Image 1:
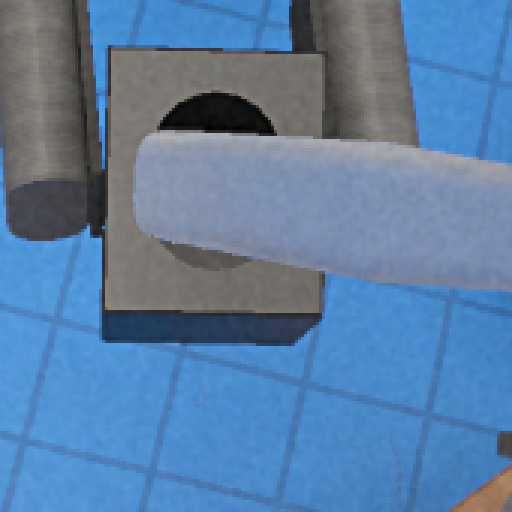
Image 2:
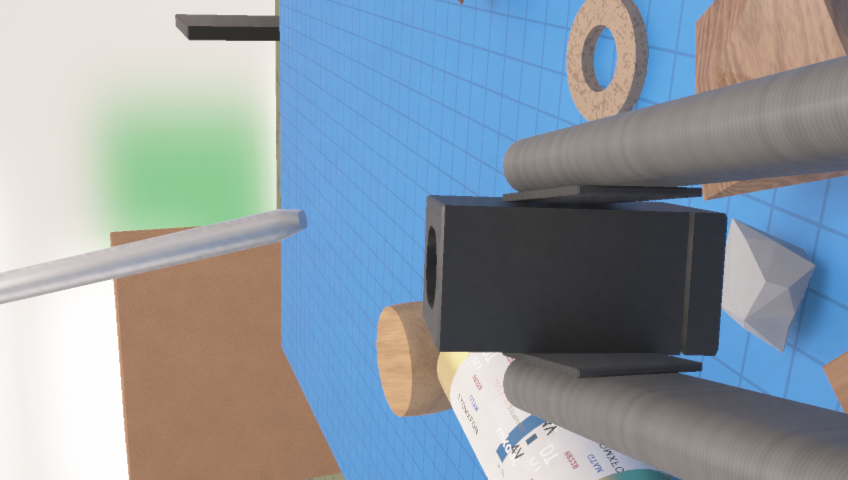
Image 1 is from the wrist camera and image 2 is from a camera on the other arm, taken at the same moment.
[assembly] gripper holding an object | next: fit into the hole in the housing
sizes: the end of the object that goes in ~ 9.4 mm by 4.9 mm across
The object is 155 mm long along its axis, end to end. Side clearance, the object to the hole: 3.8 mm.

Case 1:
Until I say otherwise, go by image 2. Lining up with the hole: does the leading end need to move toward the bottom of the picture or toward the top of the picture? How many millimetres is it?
7 mm down
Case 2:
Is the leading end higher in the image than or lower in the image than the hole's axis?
higher
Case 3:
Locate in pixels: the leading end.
(302, 219)
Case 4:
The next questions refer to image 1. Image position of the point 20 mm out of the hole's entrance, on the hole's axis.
(225, 152)
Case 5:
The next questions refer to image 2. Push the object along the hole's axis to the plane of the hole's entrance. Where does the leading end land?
(430, 223)
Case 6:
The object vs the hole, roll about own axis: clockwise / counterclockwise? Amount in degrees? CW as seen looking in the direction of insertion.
0 deg
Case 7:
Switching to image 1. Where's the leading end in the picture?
(149, 182)
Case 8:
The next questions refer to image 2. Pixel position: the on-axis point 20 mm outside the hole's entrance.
(302, 263)
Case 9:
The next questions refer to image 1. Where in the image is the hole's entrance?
(215, 181)
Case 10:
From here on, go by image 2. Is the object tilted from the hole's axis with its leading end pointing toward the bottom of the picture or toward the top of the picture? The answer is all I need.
up
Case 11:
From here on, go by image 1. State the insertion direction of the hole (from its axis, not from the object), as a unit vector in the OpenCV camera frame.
[-0.07, 0.14, 0.99]
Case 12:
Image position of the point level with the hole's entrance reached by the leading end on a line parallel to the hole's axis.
(145, 209)
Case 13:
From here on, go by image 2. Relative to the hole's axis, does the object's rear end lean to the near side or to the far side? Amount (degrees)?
10 deg to the far side
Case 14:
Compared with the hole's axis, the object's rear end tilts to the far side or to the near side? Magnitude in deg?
10 deg to the far side
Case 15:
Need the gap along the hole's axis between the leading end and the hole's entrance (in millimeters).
20
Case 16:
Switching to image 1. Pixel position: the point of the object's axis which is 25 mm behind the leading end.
(237, 193)
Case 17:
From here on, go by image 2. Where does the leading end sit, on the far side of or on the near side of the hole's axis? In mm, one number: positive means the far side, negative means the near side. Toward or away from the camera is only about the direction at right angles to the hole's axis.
+2
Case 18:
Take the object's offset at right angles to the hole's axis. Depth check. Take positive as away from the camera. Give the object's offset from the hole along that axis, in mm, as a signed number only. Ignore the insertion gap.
+2
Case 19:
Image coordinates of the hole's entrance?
(431, 266)
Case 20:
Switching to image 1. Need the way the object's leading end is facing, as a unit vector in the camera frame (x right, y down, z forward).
[-0.32, -0.02, 0.95]
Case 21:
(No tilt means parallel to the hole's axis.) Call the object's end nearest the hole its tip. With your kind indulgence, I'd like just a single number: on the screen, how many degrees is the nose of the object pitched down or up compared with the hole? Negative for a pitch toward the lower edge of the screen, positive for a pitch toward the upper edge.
+9°
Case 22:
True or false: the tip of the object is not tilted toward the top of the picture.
False
